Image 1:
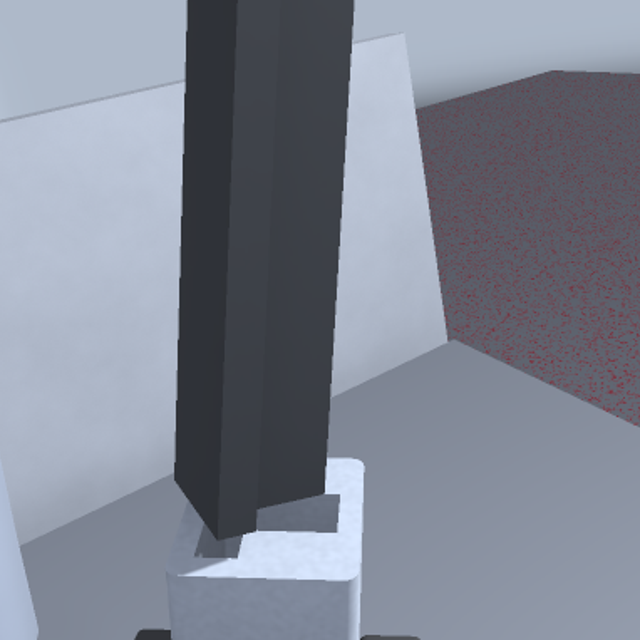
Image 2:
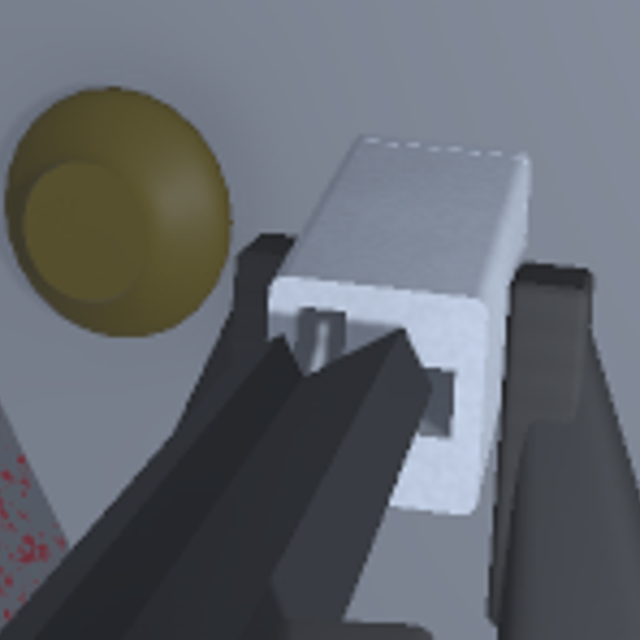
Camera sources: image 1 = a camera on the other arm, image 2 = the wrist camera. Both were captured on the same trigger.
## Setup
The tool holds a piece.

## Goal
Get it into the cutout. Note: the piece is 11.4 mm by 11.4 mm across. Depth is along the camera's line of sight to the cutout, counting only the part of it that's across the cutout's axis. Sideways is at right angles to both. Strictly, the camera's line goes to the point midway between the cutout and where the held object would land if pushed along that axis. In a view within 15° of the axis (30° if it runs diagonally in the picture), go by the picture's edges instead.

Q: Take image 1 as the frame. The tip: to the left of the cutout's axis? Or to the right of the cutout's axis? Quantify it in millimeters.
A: 2 mm left

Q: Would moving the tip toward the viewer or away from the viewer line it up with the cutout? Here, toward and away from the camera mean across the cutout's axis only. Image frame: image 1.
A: toward

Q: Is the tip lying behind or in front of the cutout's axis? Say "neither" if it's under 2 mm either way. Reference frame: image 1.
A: neither

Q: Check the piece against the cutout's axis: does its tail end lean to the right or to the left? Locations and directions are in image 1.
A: right

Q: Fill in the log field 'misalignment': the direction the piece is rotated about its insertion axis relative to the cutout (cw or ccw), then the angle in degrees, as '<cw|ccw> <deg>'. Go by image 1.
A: ccw 31

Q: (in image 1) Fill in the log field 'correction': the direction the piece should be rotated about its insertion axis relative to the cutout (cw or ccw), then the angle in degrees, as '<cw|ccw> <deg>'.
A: cw 31

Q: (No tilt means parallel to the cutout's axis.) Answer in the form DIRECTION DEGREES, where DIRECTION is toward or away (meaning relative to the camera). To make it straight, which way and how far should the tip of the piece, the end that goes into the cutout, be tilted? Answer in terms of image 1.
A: away 11
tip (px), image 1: [256, 495]
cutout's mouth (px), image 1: [273, 511]
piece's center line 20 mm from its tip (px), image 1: [265, 278]
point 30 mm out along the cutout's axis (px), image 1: [266, 194]
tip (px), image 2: [347, 392]
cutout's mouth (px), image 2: [372, 395]
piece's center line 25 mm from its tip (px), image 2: [294, 485]
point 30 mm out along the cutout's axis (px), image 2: [287, 616]
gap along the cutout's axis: 1 mm
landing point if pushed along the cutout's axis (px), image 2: [350, 385]
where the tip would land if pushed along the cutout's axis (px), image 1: [256, 506]
